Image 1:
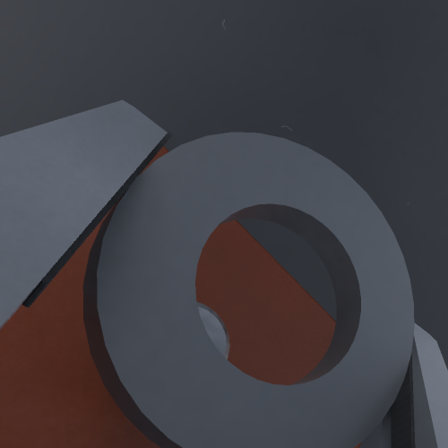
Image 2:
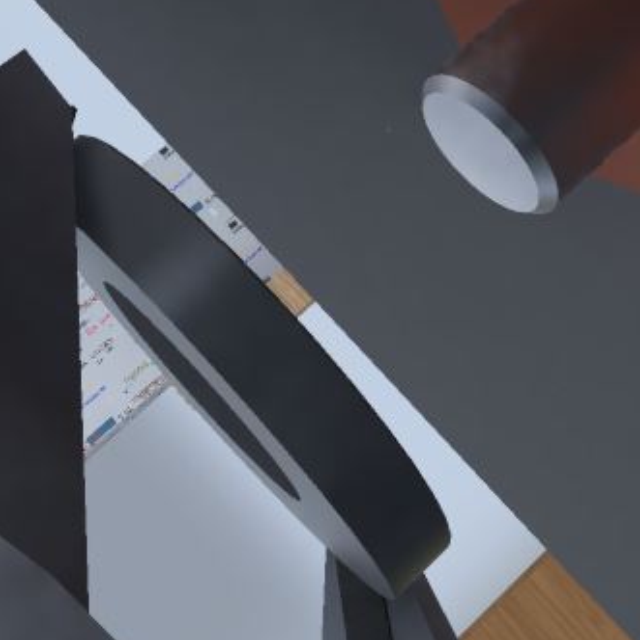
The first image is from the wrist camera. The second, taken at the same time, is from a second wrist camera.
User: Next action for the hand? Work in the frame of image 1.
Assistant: It's lined up and straight, so push it straight on.
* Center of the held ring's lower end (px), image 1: (264,300)
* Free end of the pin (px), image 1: (188,343)
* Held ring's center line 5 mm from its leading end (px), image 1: (281,293)
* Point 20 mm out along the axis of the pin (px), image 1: (238,323)
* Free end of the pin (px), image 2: (479,153)
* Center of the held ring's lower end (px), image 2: (255,340)
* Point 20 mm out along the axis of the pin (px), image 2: (318,299)
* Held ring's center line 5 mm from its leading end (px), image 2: (213,378)
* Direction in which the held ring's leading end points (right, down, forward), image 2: [0.74, -0.65, 0.16]
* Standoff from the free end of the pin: 26.3 mm
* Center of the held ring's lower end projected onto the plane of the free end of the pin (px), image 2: (464,151)
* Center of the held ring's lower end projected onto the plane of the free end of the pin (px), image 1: (195,331)
